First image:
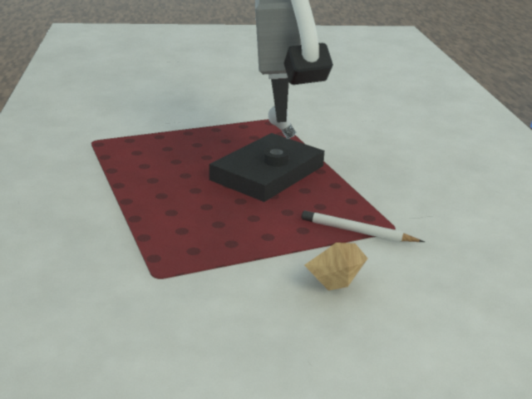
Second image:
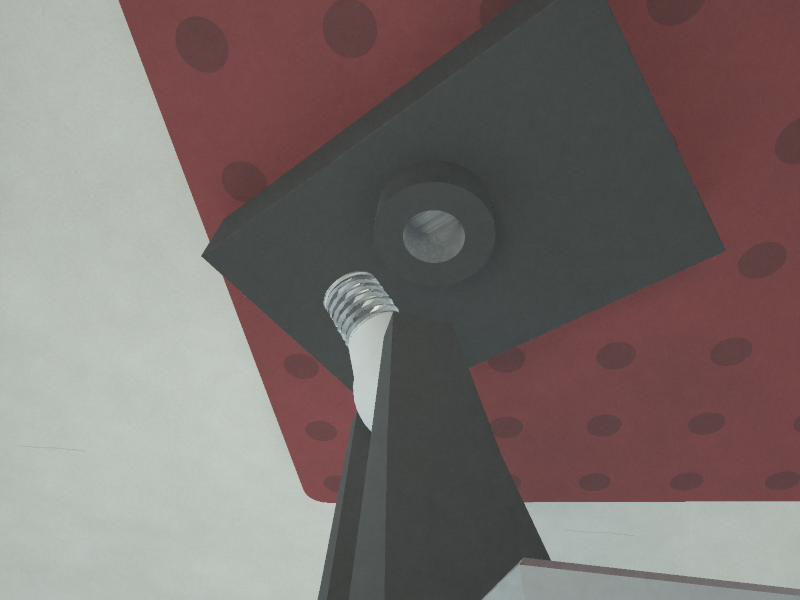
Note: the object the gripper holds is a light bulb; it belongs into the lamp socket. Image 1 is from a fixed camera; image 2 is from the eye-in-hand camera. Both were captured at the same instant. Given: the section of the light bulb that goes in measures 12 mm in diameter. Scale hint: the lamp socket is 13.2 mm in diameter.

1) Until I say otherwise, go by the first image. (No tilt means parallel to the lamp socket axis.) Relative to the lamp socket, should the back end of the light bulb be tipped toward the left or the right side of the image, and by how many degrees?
Toward the right side, 35 degrees
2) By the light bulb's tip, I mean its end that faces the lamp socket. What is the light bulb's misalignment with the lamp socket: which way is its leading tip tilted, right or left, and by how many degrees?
Right, 35 degrees
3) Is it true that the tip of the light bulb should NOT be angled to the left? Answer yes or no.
no
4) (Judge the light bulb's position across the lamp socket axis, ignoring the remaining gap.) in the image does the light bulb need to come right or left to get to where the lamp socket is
left
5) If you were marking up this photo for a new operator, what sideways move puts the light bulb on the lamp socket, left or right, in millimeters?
Left, 14 mm
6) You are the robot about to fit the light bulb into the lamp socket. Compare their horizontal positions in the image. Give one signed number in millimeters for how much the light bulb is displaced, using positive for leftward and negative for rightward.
-14 mm
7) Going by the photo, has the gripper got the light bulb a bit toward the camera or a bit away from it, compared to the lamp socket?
A bit away from the camera, 9 mm.
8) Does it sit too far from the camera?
Yes.
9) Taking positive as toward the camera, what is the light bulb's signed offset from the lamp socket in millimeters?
-9 mm
